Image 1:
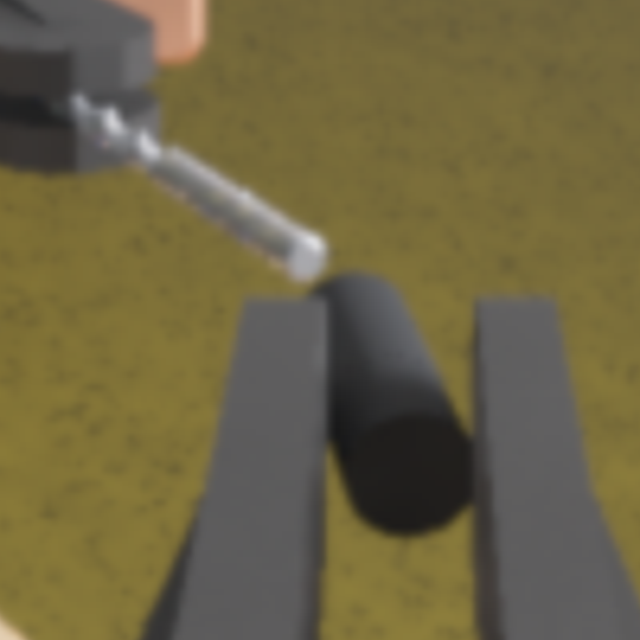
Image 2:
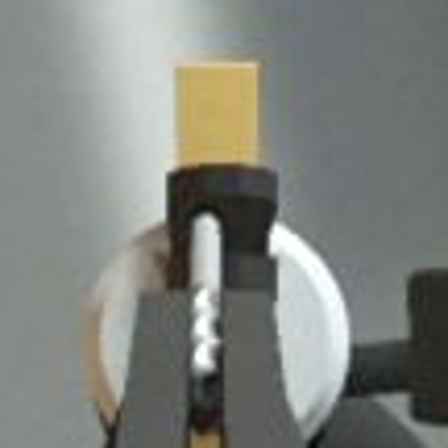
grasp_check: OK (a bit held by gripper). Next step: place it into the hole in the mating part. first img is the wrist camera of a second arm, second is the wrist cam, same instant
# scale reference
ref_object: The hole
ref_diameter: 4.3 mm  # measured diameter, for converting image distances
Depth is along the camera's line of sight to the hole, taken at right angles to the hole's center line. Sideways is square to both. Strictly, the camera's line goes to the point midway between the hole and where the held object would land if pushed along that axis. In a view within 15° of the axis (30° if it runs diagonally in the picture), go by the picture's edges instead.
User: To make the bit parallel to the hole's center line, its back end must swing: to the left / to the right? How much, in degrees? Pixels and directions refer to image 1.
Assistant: 17.3 degrees right

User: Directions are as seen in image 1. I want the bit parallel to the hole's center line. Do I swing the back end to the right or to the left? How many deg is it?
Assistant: 17.3 degrees right

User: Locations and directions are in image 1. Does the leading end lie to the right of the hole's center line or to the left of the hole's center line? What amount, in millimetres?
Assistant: 1 mm left

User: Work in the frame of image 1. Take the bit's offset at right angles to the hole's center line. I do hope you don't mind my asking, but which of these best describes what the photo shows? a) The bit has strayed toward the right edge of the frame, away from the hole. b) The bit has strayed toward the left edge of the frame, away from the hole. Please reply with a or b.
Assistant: b
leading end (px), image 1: (306, 260)
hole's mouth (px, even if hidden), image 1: (350, 327)
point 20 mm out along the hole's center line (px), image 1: (312, 232)
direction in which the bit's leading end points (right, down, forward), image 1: [0.45, 0.36, -0.82]
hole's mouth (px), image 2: (205, 222)
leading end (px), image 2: (205, 227)
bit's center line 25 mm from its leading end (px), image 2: (205, 296)
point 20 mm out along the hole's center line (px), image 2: (205, 215)
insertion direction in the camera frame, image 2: [0.00, -0.08, 1.00]
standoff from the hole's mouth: 14 mm
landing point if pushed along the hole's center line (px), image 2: (205, 231)
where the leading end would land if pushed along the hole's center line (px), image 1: (333, 328)
